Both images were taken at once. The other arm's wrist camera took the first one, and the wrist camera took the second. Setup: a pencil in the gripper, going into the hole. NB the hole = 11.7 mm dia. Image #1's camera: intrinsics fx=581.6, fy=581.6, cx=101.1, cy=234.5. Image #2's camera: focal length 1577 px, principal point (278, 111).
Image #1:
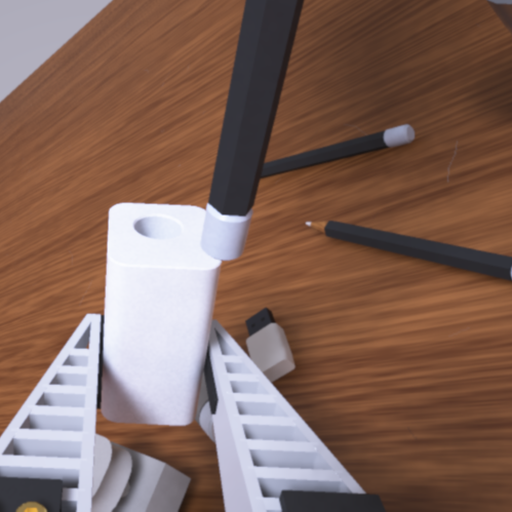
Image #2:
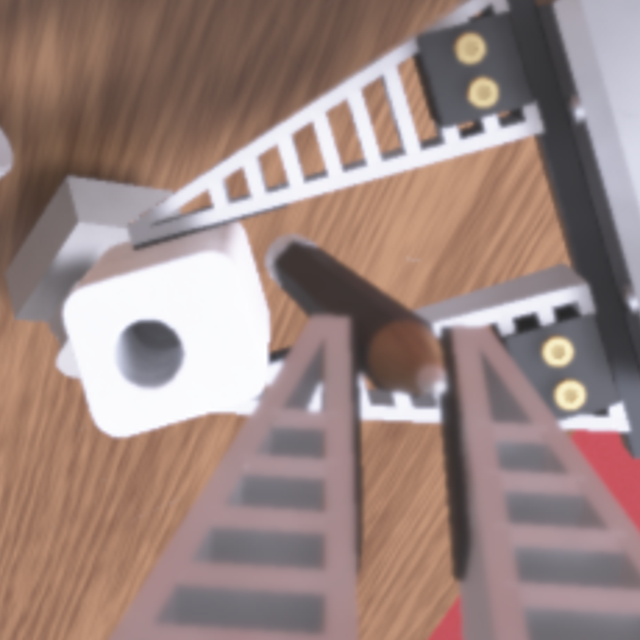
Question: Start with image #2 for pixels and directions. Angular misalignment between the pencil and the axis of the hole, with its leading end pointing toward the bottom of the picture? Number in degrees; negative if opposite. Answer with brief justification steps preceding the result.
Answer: Leading end at (291, 260)
50 mm back along its center line: (339, 301)
If it were straight, that would be at (292, 319)
The difference has a component of 18.2 px toward the top of the picture
At about 7.9 px/mm, that's 18.2 / 7.9 = 2.3 mm
Its tail end leans asin(2.3 / 50) = 3° that way, so its leading end points toward the bottom of the picture
=> 3

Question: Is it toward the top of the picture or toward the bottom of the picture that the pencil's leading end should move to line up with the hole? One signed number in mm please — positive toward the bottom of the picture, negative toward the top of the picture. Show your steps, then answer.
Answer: Leading end at (291, 260), hole at (147, 353)
Gap along the axis ≈ 11.0 mm
Pushed straight in, it lands at (291, 250)
Its miss has a component of 103.8 px toward the top of the picture
Scale that way ≈ 6.03 px/mm
Offset = 103.8 / 6.03 = 17.2 mm
=> 17.2

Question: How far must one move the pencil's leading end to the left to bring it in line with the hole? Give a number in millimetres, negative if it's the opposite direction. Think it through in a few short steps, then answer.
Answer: Leading end at (291, 260), hole at (147, 353)
Gap along the axis ≈ 11.0 mm
Pushed straight in, it lands at (291, 250)
Its miss has a component of 143.8 px to the right
Scale that way ≈ 6.08 px/mm
Offset = 143.8 / 6.08 = 23.7 mm
=> 23.7
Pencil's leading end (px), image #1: (220, 249)
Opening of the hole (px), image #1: (158, 226)
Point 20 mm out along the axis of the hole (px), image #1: (165, 150)
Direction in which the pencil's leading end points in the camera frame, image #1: [-0.04, 0.79, 0.62]
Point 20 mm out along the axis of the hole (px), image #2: (136, 381)
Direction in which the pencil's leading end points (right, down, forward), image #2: [-0.11, -0.01, 0.99]
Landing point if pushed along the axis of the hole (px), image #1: (213, 295)

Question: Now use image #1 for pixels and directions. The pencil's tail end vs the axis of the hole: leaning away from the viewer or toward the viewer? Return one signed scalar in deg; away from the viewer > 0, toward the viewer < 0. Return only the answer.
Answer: -7

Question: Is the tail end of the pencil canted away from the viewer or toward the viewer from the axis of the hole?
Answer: Toward

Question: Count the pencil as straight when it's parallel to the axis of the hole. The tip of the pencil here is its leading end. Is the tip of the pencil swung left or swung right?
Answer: It's swung left.

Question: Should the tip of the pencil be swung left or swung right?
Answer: It should be swung right.

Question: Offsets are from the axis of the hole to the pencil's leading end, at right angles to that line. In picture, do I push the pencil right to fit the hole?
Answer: No
